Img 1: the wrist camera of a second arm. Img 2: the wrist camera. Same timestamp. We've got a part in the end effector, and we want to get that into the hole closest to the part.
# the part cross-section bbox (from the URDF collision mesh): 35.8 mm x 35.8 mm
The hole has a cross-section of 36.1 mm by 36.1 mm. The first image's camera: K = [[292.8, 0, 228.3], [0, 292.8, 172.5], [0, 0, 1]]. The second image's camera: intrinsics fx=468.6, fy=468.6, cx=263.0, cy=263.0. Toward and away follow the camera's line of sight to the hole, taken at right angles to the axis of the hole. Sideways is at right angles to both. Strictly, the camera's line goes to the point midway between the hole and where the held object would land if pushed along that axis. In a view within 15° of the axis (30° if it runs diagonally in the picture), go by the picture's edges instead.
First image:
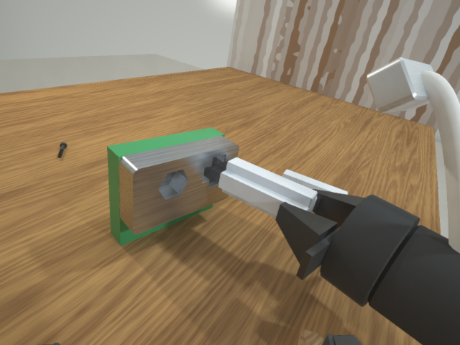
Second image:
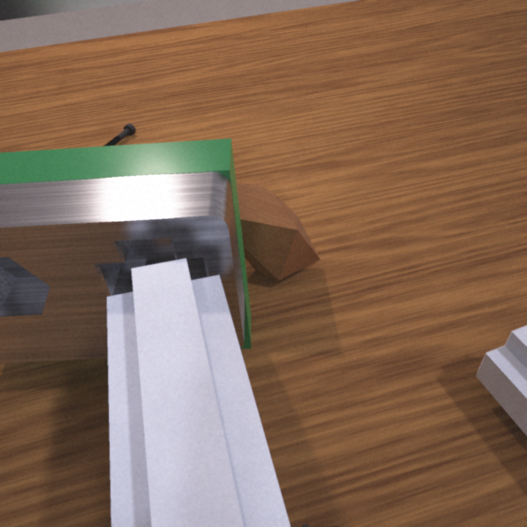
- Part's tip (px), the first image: [228, 174]
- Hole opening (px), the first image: [217, 171]
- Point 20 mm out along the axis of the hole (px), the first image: [229, 180]
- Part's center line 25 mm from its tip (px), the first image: [248, 183]
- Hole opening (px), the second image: [155, 280]
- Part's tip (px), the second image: [168, 301]
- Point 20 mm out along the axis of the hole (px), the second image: [146, 324]
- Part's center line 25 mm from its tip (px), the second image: [177, 361]
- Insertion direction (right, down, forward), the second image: [-0.02, -0.69, 0.73]
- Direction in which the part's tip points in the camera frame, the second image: [-0.25, -0.64, 0.72]
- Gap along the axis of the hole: 11 mm
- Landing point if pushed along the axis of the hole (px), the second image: [172, 277]
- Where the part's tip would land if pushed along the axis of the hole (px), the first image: [221, 169]

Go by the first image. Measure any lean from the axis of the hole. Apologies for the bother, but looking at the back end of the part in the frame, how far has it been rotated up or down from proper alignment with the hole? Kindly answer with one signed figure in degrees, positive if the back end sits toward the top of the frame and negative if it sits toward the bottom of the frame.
+9°

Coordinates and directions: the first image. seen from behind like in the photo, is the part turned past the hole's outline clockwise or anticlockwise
clockwise

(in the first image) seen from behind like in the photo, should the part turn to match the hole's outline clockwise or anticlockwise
anticlockwise

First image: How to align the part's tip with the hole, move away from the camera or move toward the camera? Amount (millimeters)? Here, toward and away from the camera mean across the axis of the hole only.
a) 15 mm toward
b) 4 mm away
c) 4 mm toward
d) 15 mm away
c

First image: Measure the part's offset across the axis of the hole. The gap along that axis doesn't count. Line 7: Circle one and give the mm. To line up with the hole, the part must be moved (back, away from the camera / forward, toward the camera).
Forward, toward the camera, 4 mm

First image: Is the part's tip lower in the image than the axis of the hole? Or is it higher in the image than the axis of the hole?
Higher

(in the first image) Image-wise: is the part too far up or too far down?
Too far up

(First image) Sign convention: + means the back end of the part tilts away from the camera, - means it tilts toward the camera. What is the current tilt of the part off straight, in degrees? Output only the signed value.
+10

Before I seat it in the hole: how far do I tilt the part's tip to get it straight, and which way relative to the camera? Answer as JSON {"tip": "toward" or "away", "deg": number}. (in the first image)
{"tip": "away", "deg": 10}
